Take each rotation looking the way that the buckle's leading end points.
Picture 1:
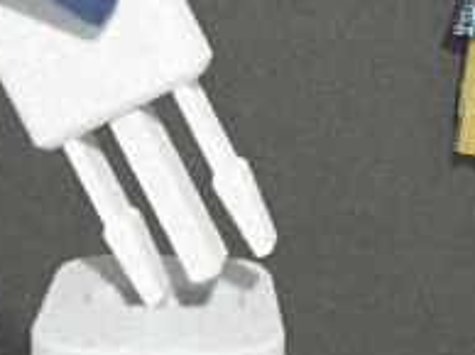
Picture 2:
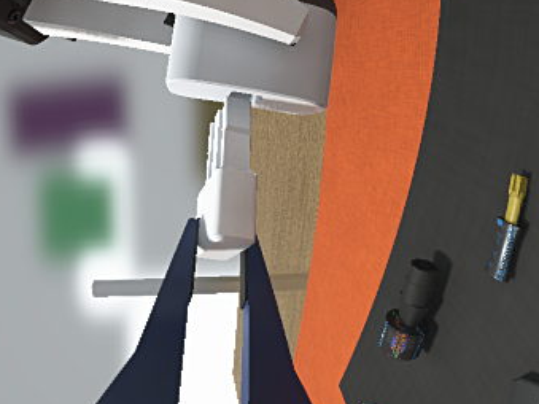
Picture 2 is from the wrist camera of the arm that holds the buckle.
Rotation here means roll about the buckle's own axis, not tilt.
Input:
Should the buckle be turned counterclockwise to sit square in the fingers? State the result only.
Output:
Yes
